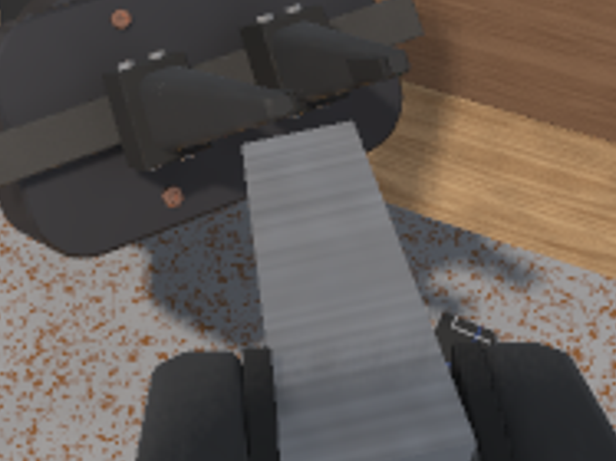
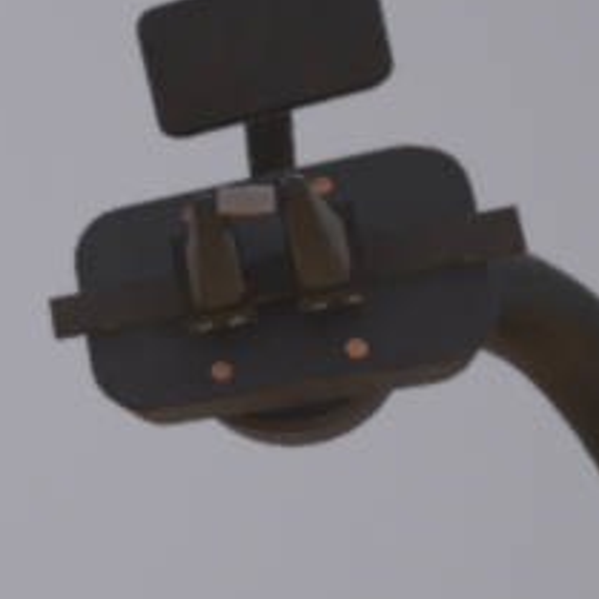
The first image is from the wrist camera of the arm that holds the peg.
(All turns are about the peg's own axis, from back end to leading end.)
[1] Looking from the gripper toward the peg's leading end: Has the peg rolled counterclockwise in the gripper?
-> yes
